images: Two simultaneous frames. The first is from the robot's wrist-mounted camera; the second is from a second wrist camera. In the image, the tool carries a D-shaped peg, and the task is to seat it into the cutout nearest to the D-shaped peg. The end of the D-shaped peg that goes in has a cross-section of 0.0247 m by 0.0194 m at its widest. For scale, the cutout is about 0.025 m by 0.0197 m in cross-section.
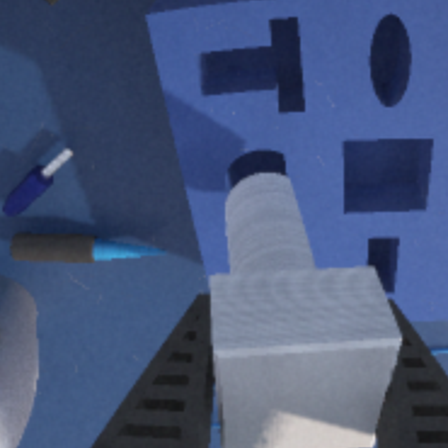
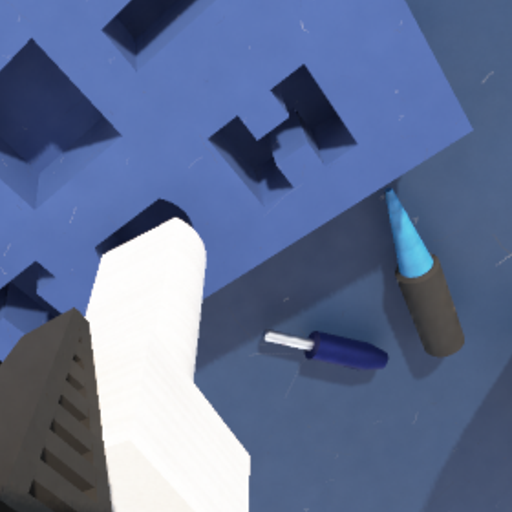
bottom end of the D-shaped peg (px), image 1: [265, 208]
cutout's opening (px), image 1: [264, 183]
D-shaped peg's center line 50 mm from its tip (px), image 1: [287, 320]
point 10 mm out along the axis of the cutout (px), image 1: [263, 202]
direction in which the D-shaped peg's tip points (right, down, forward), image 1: [-0.08, -0.68, 0.73]
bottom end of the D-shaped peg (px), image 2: [153, 259]
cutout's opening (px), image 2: [144, 241]
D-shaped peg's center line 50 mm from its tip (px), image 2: [123, 410]
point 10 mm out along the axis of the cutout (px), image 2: [146, 266]
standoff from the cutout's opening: 9.9 mm
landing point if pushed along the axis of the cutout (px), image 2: [151, 234]
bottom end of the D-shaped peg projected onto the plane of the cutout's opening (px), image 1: [266, 190]
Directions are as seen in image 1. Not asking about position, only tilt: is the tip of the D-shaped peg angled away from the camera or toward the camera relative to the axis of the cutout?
away
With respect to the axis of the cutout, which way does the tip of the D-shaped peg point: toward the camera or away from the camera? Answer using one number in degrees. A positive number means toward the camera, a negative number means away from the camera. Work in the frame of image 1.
-6.4
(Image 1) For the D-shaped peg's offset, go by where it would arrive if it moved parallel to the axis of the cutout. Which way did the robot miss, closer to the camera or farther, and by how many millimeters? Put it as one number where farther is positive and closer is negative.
+2.5 mm
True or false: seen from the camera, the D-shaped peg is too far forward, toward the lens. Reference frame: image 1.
False
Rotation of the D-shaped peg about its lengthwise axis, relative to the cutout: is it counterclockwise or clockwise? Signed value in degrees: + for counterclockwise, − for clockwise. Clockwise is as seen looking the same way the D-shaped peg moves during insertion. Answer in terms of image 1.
-6.5
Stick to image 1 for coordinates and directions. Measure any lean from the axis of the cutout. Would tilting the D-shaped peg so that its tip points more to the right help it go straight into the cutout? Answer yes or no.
yes
